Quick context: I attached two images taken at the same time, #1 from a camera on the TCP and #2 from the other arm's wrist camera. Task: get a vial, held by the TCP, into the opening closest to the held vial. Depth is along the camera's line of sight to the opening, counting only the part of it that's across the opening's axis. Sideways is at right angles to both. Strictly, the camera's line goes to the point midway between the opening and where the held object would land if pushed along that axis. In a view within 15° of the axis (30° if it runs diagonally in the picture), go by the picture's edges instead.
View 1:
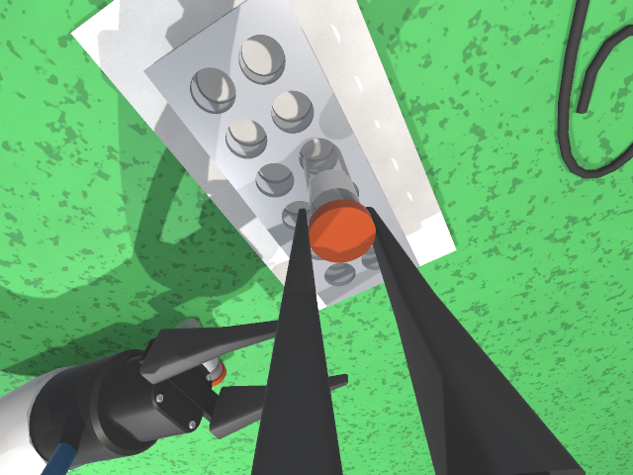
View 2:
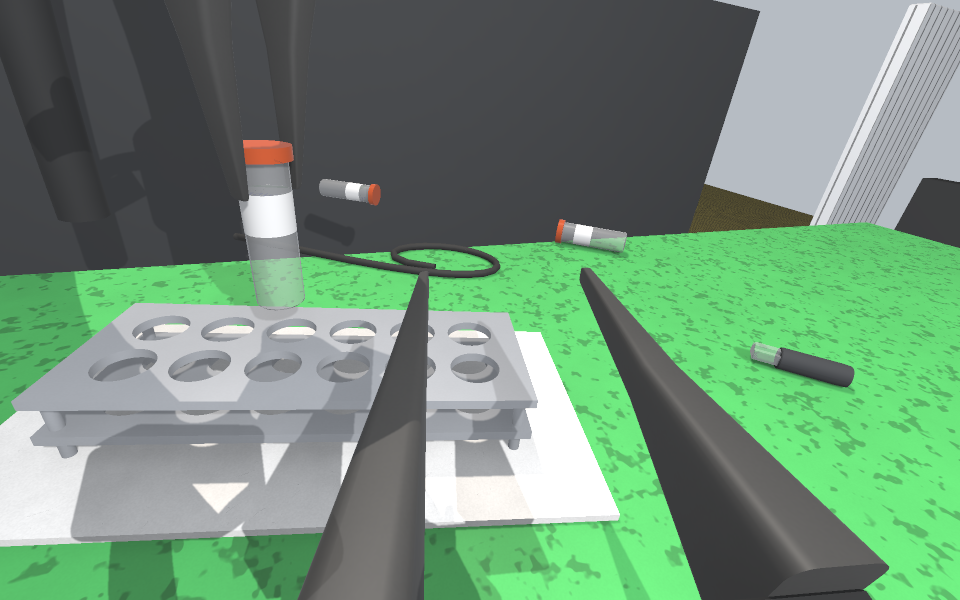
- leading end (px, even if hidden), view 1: (322, 159)
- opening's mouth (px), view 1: (318, 157)
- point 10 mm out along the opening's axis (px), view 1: (320, 164)
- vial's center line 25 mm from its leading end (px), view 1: (328, 181)
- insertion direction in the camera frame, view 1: [-0.08, -0.58, 0.81]
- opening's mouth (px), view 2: (292, 330)
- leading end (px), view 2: (281, 300)
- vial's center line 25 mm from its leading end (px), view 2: (274, 251)
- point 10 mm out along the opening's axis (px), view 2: (289, 312)
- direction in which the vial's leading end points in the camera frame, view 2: [-0.07, 0.89, 0.45]
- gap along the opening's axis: 14.3 mm
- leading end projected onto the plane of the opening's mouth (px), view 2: (285, 326)
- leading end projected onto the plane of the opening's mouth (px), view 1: (320, 148)

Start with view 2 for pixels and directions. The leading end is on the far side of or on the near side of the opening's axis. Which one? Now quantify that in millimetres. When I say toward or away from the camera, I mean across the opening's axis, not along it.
4.1 mm to the far side

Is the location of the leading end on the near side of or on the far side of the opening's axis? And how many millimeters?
4.1 mm to the far side

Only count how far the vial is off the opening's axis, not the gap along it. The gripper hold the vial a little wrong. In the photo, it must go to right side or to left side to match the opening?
Right side

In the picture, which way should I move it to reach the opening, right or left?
right

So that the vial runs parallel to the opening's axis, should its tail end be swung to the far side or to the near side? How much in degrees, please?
1.1° to the near side

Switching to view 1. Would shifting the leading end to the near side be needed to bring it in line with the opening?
no

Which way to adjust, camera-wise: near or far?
Far.
